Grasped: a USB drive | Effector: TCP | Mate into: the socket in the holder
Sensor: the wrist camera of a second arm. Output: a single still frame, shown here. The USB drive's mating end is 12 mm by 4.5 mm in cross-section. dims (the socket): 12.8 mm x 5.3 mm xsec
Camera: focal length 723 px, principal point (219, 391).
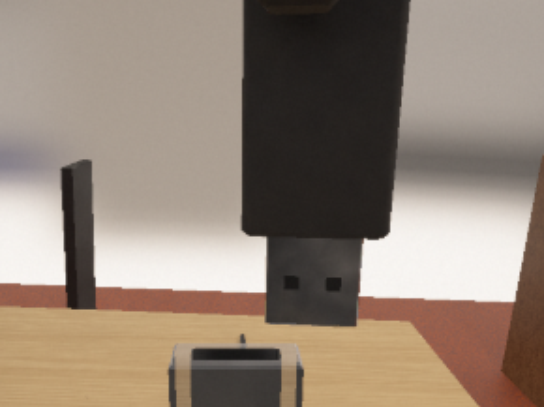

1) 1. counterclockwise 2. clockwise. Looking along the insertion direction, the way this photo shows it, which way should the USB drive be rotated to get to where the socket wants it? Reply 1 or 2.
1

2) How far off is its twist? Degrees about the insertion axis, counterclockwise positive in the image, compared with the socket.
-8

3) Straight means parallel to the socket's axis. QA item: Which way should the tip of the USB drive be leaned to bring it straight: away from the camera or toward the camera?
The tip should be leaned 2° toward the camera.

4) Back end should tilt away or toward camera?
away

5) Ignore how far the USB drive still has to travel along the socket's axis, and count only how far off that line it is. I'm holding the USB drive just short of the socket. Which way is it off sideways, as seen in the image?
Right.

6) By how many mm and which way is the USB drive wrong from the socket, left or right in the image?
10.2 mm right

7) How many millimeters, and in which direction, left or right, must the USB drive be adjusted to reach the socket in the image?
10.2 mm, left

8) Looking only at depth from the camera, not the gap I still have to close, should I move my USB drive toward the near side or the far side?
Toward the far side.

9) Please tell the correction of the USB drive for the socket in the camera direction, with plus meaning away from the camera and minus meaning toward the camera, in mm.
+3.9 mm
